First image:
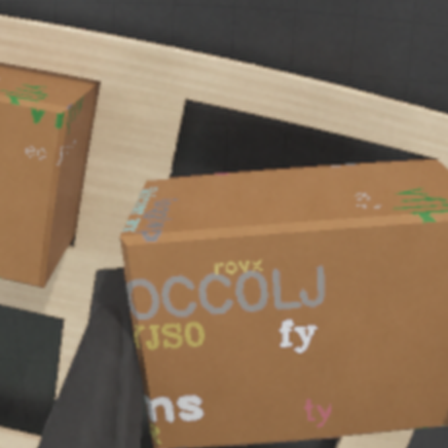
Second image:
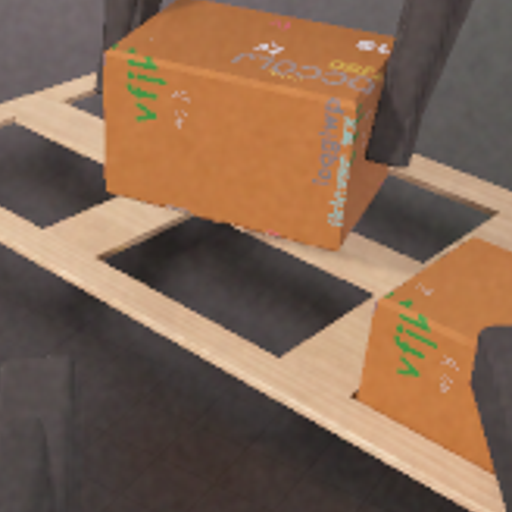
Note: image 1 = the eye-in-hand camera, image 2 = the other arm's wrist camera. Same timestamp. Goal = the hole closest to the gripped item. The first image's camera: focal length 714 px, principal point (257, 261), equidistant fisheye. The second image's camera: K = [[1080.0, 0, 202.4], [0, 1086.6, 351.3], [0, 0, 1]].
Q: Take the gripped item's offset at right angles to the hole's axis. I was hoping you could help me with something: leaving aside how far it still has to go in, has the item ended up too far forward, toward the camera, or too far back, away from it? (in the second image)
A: back
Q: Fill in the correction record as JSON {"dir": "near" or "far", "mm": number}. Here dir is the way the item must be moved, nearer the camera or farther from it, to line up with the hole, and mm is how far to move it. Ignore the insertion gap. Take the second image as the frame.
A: {"dir": "near", "mm": 1.2}
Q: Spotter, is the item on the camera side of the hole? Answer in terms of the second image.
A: No
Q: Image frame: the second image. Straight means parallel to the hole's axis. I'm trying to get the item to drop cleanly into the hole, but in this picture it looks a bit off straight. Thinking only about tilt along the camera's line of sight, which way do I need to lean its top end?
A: Away from the camera
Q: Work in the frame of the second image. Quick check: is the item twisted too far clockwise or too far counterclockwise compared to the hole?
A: counterclockwise
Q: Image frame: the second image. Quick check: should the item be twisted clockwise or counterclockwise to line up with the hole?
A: clockwise
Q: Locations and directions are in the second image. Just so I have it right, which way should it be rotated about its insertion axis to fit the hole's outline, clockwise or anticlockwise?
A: Clockwise
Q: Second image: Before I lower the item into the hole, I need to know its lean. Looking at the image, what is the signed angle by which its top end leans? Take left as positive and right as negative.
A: 2°
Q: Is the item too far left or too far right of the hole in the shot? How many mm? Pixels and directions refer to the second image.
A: Right, 0.8 mm
